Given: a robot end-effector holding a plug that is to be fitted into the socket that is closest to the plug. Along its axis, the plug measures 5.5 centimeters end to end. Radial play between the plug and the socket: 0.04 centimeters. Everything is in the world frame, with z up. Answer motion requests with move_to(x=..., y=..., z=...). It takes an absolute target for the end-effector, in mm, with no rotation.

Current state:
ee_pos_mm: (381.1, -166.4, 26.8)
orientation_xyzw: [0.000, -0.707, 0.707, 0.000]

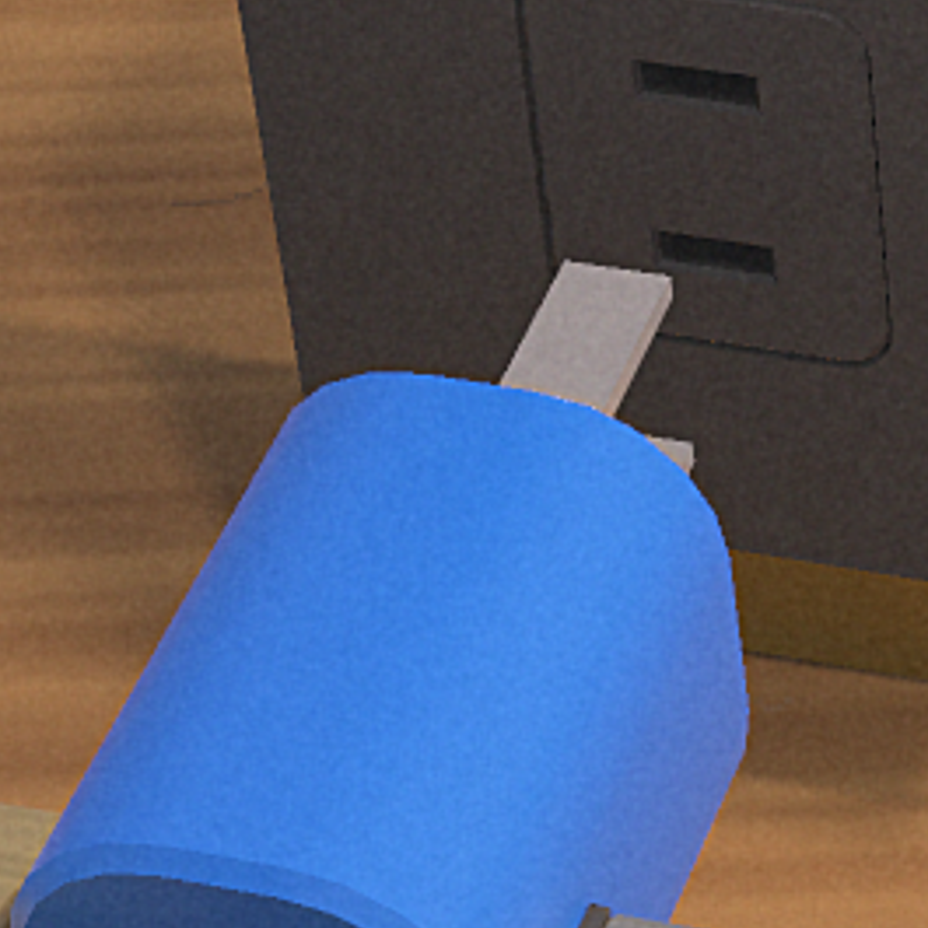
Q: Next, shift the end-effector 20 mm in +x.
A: move_to(x=401.1, y=-166.4, z=26.8)
